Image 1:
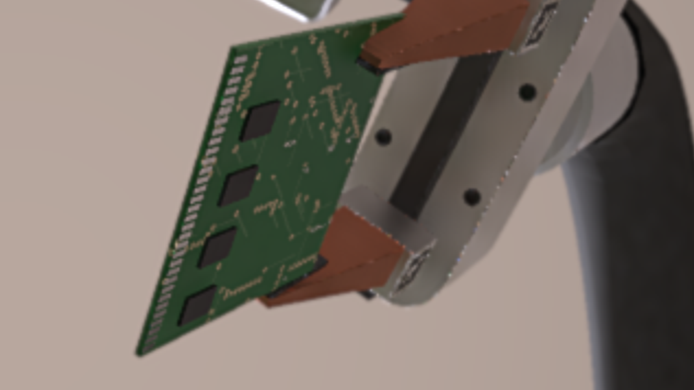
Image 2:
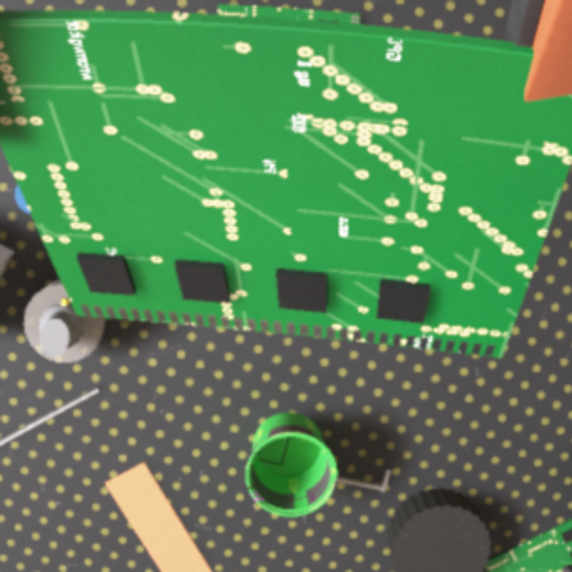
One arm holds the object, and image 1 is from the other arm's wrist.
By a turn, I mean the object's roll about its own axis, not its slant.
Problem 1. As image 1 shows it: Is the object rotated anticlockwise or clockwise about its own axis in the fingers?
anticlockwise
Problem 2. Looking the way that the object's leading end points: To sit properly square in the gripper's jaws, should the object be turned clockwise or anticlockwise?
anticlockwise
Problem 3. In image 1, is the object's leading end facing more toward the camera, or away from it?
toward
